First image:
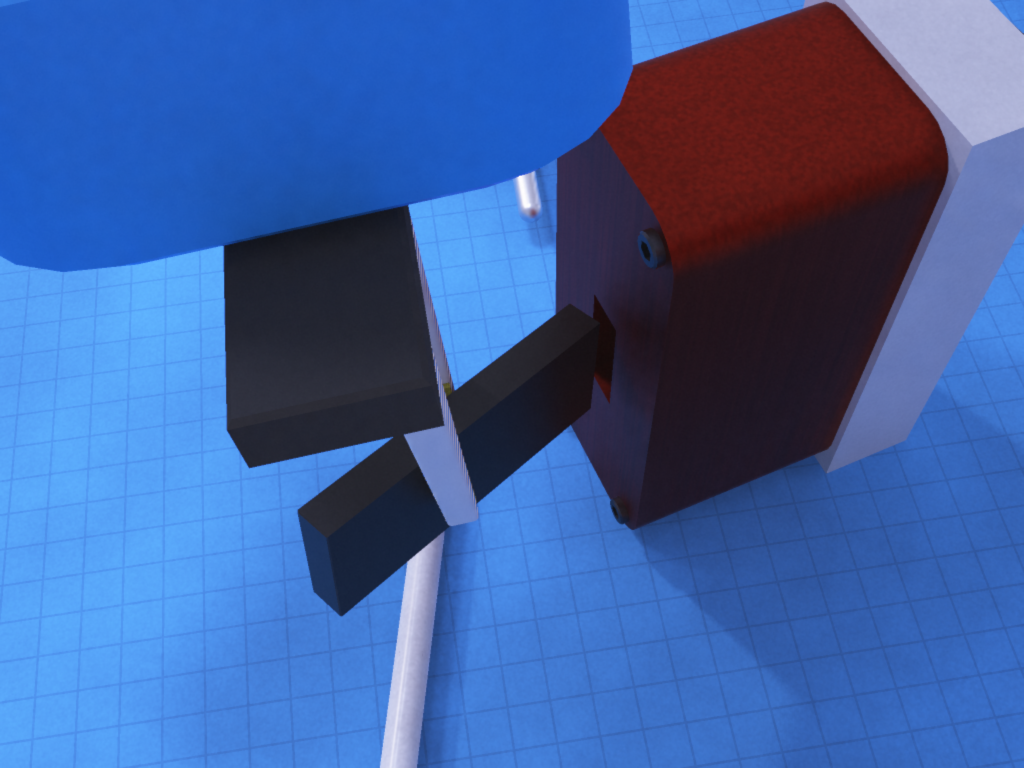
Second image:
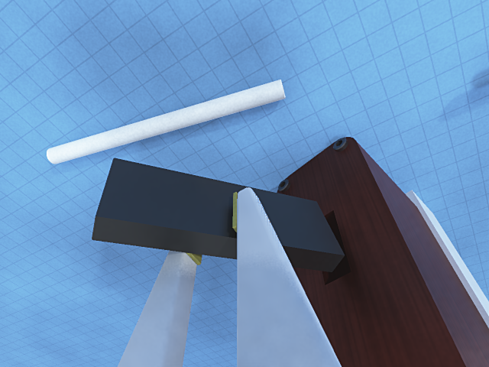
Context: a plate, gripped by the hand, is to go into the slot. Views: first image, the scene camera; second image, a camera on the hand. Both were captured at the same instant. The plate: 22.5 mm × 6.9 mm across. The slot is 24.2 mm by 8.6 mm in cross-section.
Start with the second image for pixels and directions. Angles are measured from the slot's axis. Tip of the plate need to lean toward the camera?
No
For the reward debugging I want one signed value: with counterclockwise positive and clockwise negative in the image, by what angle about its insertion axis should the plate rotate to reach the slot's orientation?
-7°
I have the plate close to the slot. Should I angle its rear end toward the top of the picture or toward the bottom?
Top
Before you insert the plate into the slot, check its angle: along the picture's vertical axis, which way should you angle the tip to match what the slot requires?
Down
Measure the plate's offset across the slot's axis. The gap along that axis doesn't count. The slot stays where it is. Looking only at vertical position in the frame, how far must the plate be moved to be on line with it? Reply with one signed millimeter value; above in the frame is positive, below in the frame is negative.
-1 mm
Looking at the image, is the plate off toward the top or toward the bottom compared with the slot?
It's off toward the top of the image.
